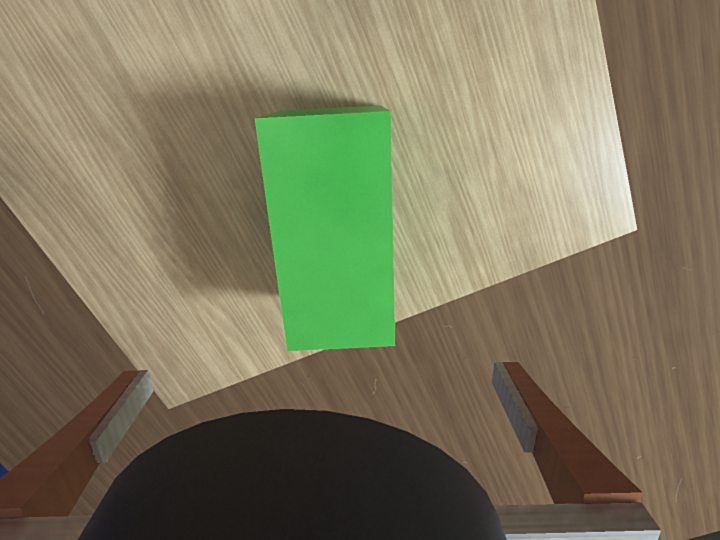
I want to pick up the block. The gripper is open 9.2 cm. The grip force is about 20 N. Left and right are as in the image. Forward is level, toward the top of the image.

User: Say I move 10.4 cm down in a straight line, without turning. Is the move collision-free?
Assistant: Yes.
